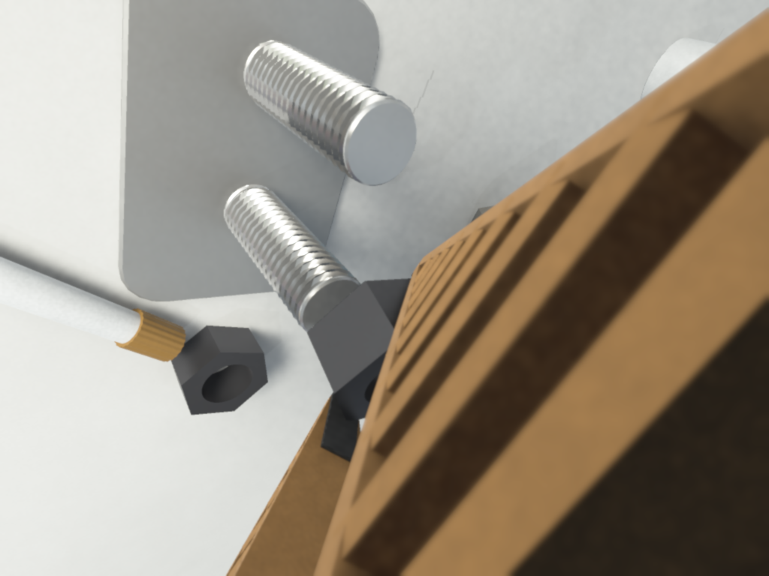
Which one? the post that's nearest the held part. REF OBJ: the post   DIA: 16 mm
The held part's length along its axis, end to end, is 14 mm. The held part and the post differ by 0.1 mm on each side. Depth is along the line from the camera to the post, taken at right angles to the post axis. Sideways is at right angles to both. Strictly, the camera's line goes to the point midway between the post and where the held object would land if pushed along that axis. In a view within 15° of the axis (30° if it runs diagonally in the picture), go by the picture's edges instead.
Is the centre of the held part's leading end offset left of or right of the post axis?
right

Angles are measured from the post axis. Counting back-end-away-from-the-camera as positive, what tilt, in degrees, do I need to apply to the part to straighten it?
-5 degrees

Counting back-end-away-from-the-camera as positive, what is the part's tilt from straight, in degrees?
5 degrees

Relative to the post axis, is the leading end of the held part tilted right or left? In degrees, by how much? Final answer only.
right, 11°

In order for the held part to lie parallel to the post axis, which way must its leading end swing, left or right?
left

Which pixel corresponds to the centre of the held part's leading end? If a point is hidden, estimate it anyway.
(373, 323)

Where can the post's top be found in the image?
(333, 308)

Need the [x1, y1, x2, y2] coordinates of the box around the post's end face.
[302, 279, 362, 334]

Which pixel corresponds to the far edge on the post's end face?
(347, 323)

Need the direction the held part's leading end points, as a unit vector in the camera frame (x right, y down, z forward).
[-0.44, -0.71, 0.55]

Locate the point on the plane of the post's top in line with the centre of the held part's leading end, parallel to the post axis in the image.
(349, 297)

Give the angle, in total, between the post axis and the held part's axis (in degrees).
12°
